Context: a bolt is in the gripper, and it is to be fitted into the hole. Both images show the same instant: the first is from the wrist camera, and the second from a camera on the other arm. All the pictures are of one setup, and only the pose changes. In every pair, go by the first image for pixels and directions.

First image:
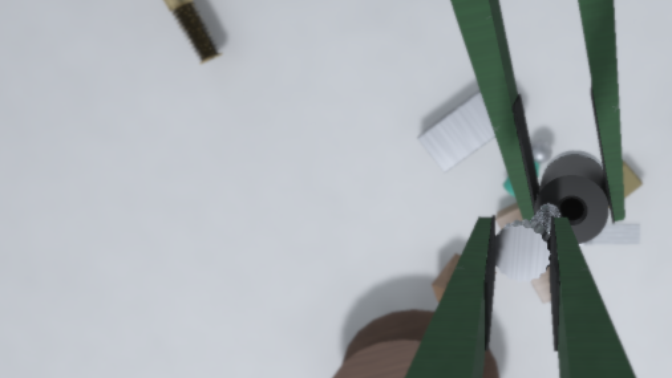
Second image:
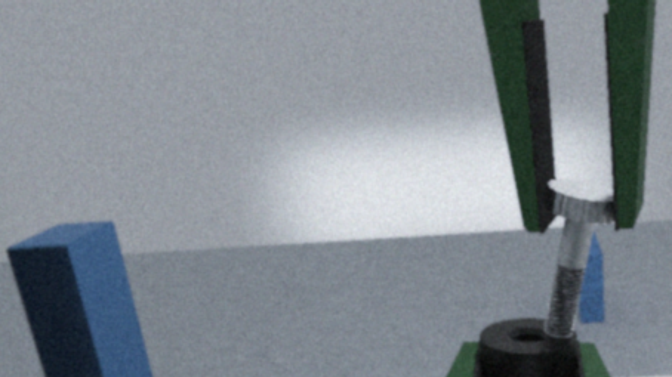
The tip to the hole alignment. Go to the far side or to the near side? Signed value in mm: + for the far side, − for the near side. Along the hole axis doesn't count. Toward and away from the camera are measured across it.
-1.6
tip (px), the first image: (549, 213)
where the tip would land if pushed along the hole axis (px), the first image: (549, 212)

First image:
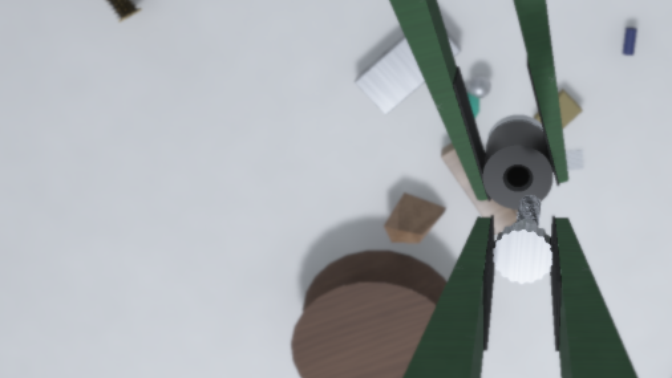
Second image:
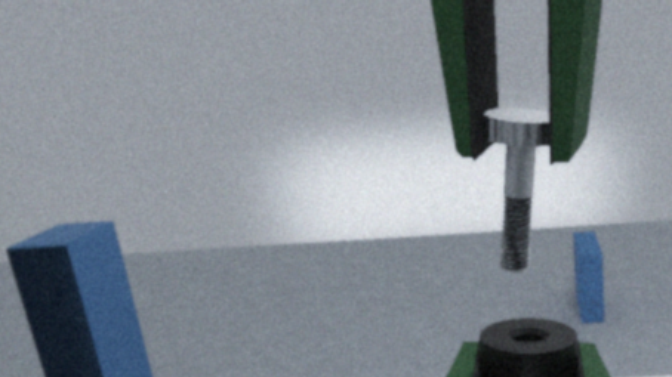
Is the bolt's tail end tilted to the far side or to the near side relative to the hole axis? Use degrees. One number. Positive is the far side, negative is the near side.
-2
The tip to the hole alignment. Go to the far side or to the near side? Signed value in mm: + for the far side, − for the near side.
-1.5
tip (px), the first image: (530, 204)
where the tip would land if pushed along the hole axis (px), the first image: (529, 183)

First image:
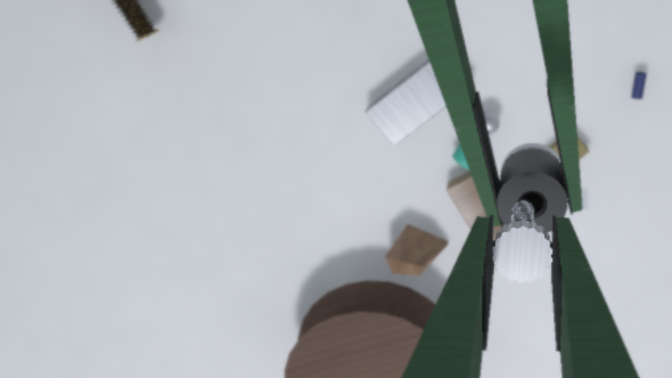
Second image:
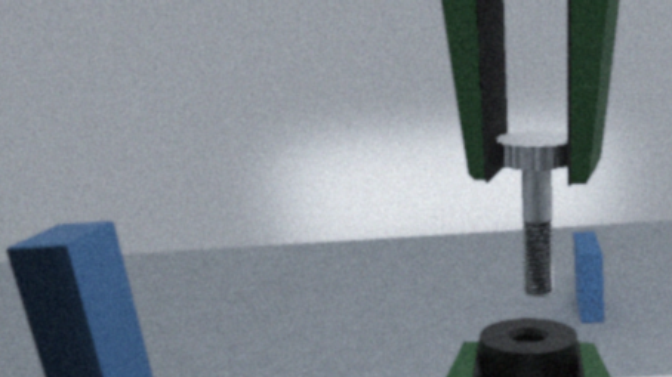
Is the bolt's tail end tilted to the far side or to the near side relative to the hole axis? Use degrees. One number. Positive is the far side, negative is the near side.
-3
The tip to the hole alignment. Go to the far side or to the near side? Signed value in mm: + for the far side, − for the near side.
2.5
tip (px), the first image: (522, 210)
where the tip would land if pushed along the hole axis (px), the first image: (523, 196)

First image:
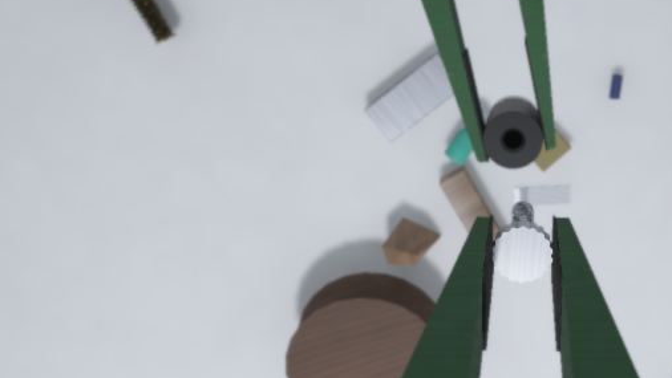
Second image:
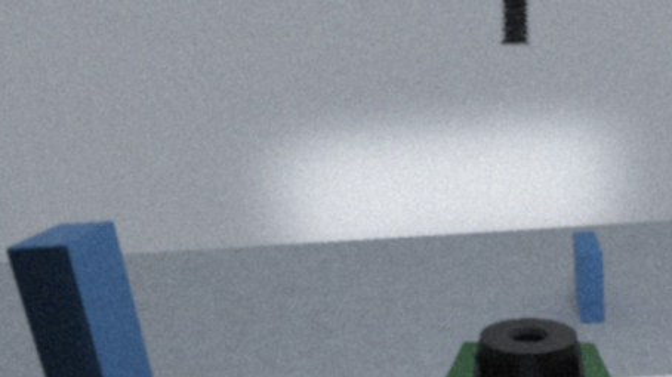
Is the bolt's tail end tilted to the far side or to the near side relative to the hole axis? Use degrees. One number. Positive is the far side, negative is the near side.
0
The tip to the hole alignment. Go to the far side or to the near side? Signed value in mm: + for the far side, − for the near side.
-4.4
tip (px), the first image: (522, 210)
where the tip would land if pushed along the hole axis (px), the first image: (523, 153)

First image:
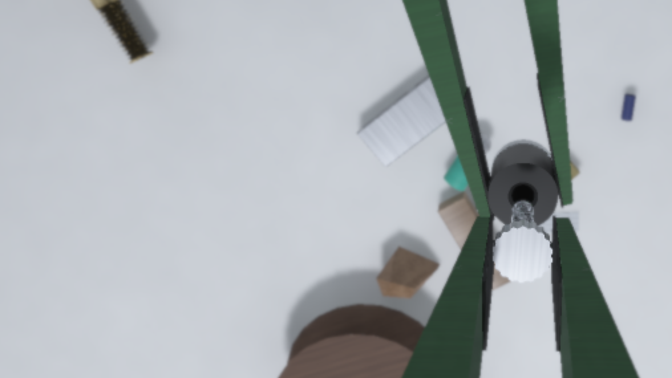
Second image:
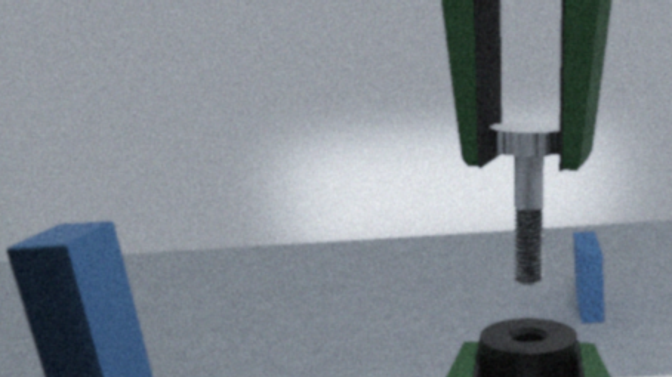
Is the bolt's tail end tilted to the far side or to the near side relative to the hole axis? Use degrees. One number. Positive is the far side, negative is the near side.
0
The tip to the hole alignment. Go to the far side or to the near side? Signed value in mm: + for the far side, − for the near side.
0.0
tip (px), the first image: (522, 210)
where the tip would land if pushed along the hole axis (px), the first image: (523, 196)

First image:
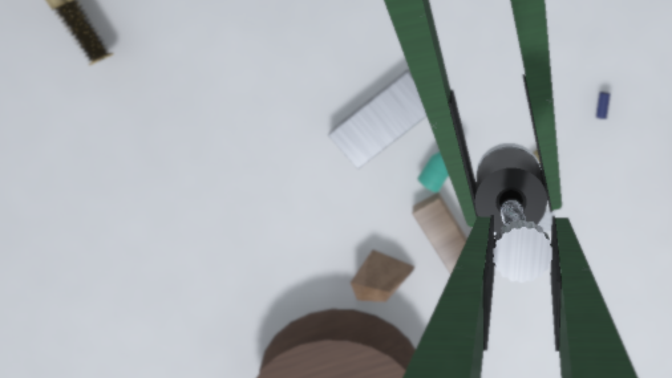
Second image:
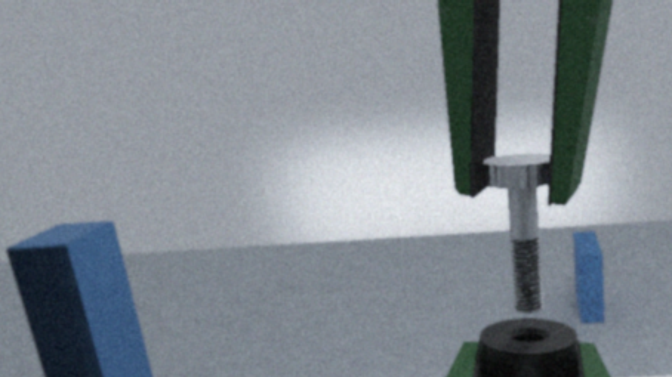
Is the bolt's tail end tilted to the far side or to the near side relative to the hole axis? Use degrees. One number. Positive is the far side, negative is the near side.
1
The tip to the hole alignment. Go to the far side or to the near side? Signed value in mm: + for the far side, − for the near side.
-0.2
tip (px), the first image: (511, 209)
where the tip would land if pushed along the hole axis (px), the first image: (511, 202)
